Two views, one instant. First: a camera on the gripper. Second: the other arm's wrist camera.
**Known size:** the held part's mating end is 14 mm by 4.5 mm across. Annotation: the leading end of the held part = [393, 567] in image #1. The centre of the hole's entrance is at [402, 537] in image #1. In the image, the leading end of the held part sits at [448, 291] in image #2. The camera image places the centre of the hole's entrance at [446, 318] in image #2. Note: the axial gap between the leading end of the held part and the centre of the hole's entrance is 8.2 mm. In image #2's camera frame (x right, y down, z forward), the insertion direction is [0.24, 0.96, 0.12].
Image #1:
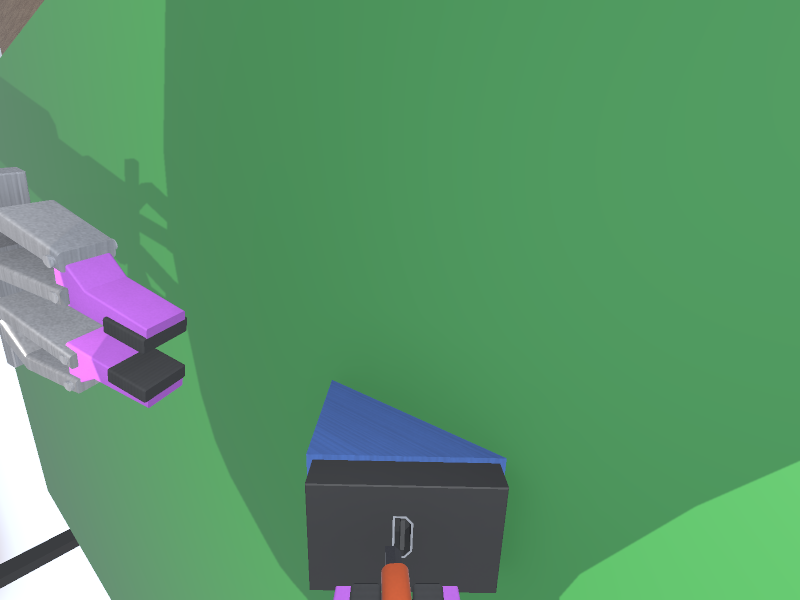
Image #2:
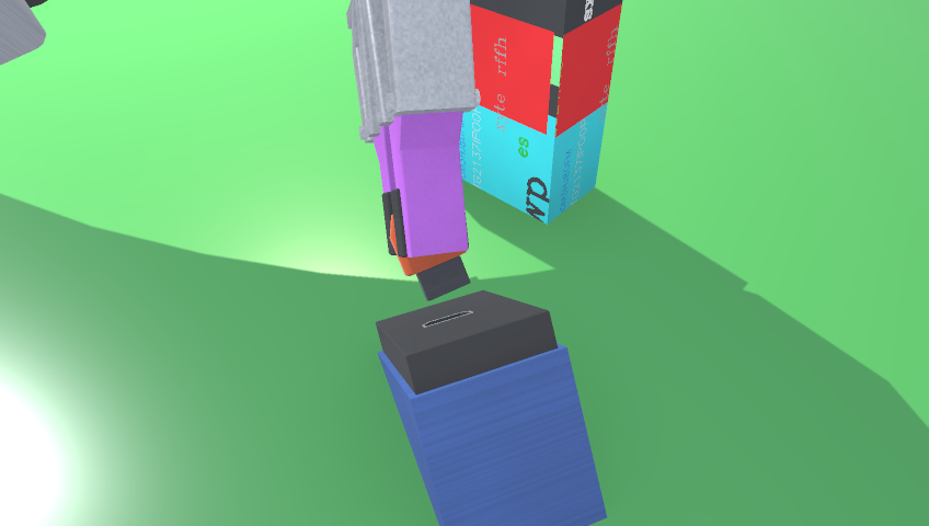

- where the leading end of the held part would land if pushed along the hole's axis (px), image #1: [393, 542]
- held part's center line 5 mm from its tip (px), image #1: [394, 582]
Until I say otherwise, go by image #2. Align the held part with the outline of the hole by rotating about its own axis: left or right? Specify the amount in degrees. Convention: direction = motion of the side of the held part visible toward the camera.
left, 1.6°
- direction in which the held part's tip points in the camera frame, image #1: [-0.07, -0.15, 0.99]
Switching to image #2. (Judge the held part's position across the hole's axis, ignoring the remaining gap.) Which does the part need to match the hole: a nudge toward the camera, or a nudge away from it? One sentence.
It needs a nudge away from the camera.
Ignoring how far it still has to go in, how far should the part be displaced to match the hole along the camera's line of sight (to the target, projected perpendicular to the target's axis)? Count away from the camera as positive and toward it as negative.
+2.2 mm
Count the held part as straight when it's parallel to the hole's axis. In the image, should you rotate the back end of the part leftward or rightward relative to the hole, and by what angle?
Rightward, 7.6°
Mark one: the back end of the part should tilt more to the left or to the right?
right
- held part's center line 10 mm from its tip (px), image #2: [435, 261]
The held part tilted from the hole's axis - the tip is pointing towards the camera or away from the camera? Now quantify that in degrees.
towards, 2.0°
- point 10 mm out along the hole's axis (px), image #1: [402, 568]
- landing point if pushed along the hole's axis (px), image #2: [454, 317]
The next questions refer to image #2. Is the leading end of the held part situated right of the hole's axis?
yes
